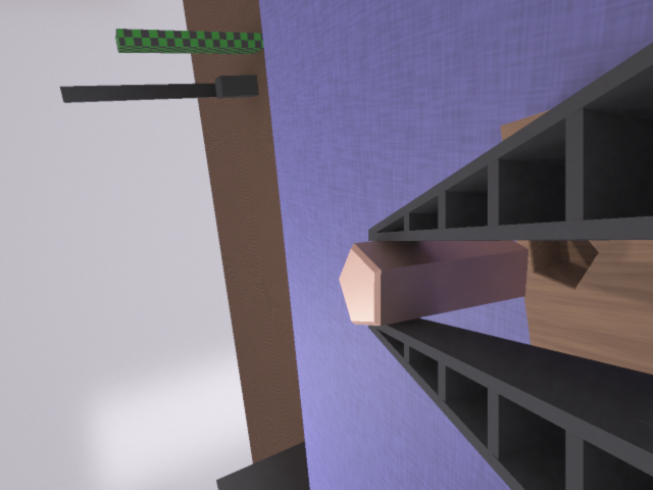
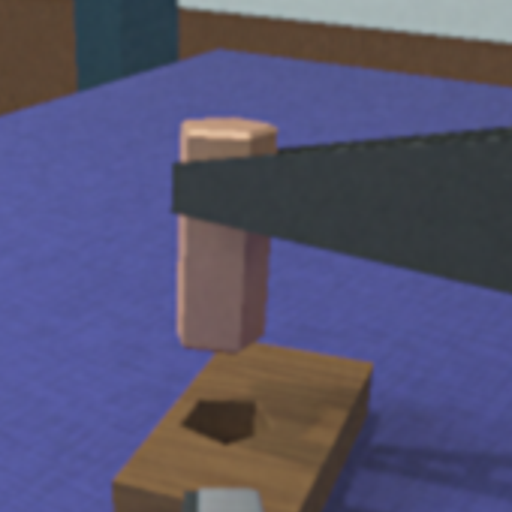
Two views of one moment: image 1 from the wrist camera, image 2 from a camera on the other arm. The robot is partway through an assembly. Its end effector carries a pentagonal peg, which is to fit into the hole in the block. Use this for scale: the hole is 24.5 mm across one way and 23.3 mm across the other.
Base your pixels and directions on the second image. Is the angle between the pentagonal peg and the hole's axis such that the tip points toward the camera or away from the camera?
Toward

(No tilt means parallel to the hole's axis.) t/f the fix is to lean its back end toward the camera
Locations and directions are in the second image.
true

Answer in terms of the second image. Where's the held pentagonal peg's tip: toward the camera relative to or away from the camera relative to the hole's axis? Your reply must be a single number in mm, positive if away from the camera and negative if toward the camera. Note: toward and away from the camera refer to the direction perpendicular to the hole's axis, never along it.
1.0

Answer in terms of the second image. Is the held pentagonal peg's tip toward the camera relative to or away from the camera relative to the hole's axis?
Away

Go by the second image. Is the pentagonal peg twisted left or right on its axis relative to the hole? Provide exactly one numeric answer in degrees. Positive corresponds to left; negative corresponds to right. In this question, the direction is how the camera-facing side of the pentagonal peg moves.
-27

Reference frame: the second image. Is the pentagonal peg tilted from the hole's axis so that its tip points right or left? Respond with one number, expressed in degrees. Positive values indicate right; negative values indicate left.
-1

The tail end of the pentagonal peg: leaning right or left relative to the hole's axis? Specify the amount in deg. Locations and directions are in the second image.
1 degree right
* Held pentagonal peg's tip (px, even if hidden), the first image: [503, 265]
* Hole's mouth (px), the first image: [558, 251]
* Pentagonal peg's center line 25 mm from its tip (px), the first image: [441, 275]
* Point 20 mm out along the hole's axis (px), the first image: [517, 264]
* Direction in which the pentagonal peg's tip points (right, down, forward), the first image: [0.91, -0.09, 0.41]
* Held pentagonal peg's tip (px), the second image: [217, 339]
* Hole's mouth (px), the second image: [227, 418]
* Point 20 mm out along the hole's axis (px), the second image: [229, 351]
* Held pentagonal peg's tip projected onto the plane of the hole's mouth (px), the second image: [215, 416]
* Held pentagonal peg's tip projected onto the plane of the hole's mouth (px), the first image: [549, 251]
